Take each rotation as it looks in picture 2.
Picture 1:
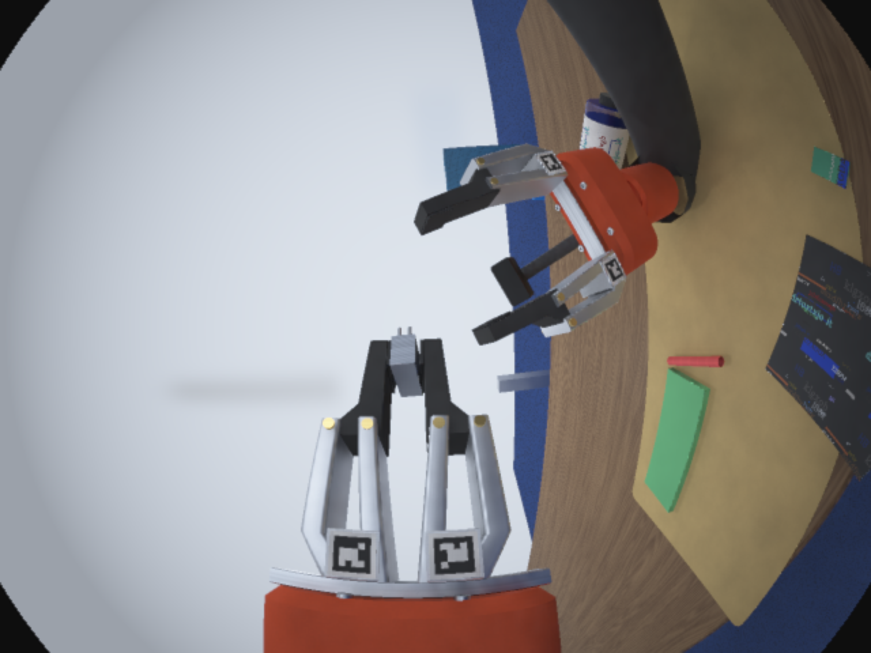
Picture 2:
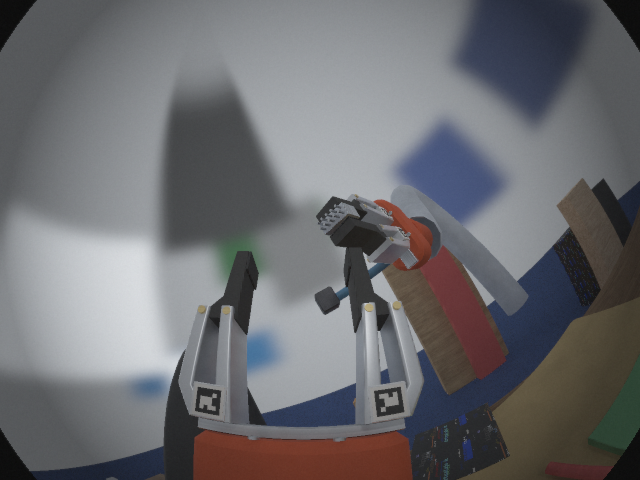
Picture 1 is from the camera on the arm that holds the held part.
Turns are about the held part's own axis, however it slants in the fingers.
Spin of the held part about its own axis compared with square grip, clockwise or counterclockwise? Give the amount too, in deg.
clockwise, 6 degrees
